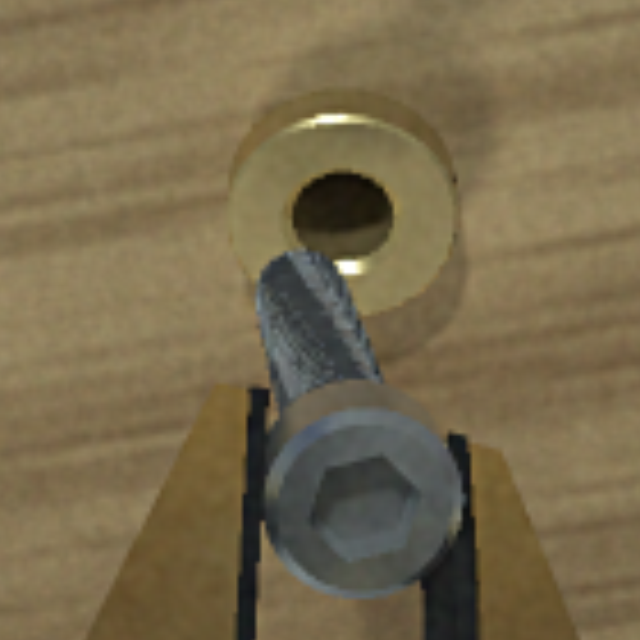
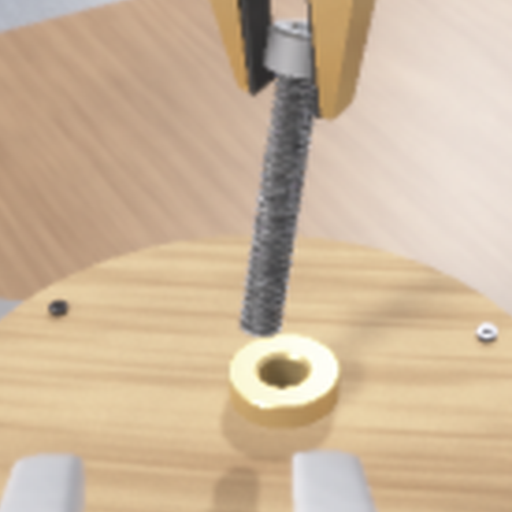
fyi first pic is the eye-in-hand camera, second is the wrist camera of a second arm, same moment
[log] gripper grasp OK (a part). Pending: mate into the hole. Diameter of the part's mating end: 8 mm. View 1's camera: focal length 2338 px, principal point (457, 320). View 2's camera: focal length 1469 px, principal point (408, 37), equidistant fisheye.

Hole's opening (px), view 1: (342, 222)
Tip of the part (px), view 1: (300, 292)
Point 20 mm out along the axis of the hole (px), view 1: (343, 343)
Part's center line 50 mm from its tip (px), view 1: (355, 478)
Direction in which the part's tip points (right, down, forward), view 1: [-0.13, -0.25, 0.96]
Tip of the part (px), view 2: (259, 330)
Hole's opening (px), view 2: (283, 369)
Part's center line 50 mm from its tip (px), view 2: (301, 62)
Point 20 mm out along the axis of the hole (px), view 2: (279, 283)
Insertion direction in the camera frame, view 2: [-0.01, 0.88, 0.47]
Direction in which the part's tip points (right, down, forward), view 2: [-0.17, 0.96, 0.21]
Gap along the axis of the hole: 9.6 mm
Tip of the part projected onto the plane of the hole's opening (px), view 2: (262, 370)
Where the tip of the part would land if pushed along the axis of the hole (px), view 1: (301, 236)
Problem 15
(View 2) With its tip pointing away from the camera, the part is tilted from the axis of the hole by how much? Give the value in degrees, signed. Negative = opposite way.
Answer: -14
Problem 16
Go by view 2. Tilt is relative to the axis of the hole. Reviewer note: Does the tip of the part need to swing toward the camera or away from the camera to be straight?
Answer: The tip needs to swing 14° away from the camera.
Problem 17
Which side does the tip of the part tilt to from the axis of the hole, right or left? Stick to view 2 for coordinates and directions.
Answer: Left
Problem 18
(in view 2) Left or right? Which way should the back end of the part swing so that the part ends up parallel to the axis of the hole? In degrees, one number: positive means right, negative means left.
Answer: -11
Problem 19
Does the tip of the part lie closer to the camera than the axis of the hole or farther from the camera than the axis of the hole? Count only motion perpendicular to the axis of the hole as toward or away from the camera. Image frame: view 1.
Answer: Farther
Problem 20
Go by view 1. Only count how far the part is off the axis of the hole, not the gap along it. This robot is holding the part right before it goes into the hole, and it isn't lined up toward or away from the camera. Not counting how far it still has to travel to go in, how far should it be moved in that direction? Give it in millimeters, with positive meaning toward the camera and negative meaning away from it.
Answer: +1.5 mm
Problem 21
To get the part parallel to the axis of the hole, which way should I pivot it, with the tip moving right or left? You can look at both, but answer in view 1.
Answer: Right
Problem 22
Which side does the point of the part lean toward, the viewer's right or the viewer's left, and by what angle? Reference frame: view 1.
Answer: The viewer's left, 5°
